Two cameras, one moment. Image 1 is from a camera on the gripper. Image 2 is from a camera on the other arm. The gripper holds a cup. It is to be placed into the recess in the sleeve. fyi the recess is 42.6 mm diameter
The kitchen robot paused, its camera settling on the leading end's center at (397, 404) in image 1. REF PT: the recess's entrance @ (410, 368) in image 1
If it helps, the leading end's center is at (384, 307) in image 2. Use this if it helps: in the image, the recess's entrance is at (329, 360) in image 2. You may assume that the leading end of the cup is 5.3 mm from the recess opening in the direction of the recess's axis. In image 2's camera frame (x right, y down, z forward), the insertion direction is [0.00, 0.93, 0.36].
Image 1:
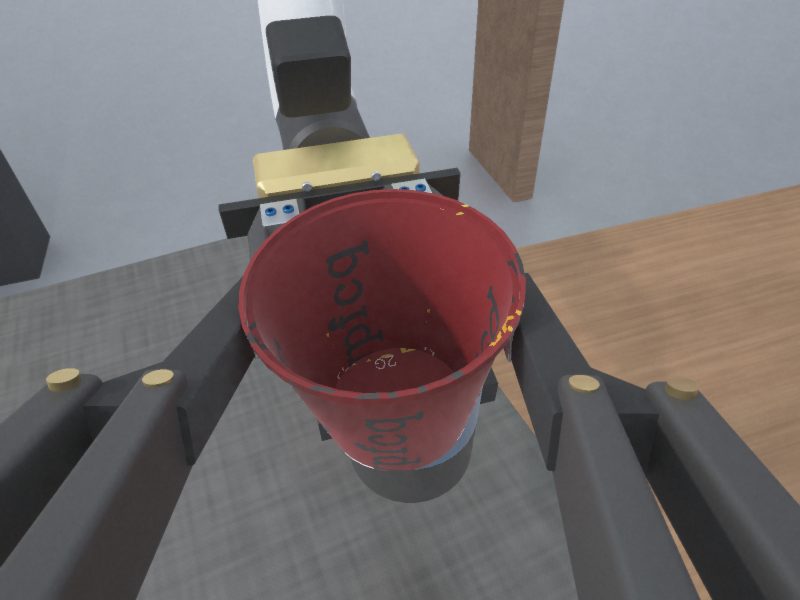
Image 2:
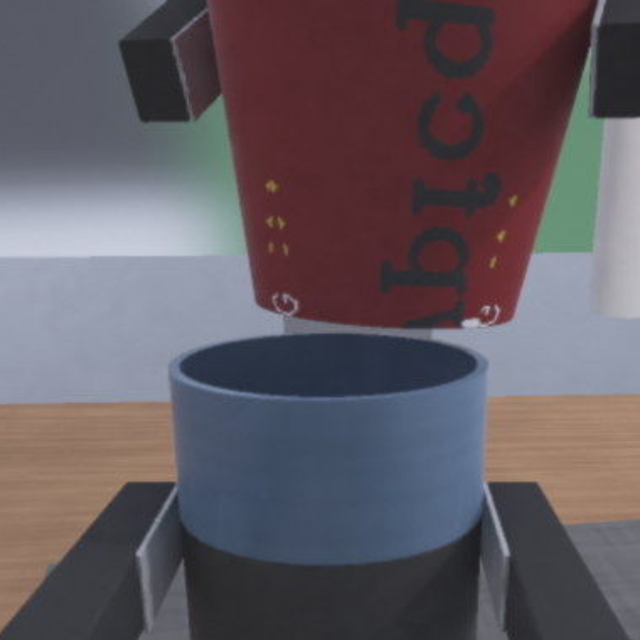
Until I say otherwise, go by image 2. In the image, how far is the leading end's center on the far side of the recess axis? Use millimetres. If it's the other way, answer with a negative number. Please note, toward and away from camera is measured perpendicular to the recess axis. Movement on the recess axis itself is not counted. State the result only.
+14.7
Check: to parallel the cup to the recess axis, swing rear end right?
no
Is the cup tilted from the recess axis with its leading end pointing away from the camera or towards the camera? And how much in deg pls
1 degree towards
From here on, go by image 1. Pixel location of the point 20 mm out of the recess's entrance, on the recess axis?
(411, 326)
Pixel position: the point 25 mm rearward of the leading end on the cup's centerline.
(390, 351)
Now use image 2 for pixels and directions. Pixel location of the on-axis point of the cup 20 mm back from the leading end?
(392, 171)
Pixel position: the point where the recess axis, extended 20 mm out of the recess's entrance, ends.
(326, 215)
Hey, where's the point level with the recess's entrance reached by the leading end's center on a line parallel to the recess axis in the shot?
(384, 340)
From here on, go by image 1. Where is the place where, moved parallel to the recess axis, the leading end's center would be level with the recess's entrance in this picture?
(397, 414)
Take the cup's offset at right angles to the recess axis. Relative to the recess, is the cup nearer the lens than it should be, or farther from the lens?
Nearer
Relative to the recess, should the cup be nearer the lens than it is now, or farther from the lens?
Farther
